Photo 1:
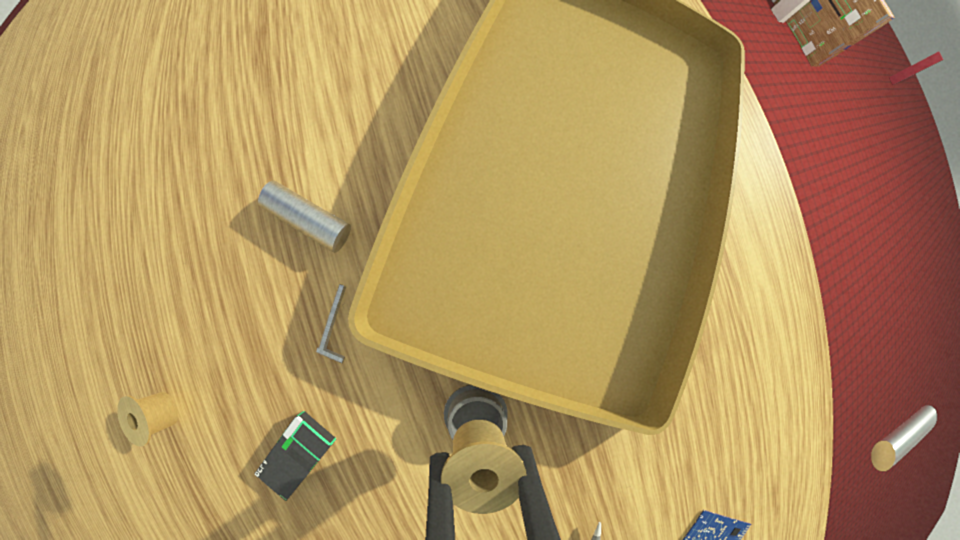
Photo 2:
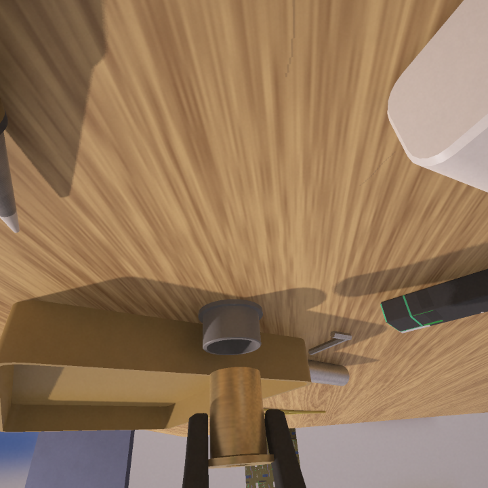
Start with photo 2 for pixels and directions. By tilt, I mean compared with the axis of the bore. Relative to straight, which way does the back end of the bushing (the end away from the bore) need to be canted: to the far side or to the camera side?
Far side
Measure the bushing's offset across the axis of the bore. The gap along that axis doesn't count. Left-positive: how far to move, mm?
0.7 mm
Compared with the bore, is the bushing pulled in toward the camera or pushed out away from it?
Pulled in
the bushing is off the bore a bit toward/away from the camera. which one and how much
toward, 3.3 mm
